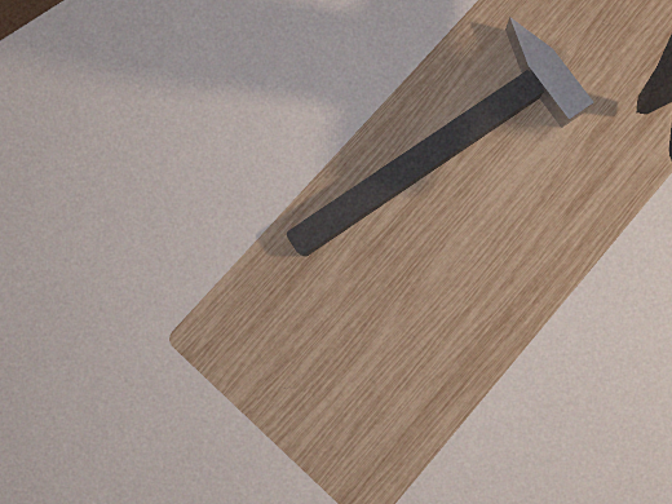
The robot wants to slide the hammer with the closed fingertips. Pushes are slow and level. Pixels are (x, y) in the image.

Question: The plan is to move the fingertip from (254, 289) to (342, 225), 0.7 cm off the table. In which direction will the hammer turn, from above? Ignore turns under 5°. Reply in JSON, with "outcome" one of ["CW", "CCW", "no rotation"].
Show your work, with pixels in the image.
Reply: In the image, it goes mostly right.
The center of mass is at (530, 89).
The push's line passes through the center of mass.
Pushing right, through the center of mass, slides it with almost no turn.
Answer: {"outcome": "no rotation"}
